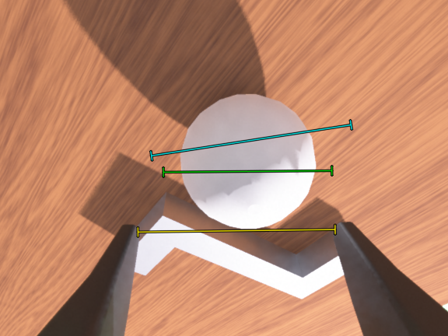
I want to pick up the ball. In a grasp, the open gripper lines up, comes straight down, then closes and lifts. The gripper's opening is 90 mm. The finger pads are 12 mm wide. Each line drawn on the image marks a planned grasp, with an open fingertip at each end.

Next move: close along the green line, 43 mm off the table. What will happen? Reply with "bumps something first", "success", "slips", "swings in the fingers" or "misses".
success
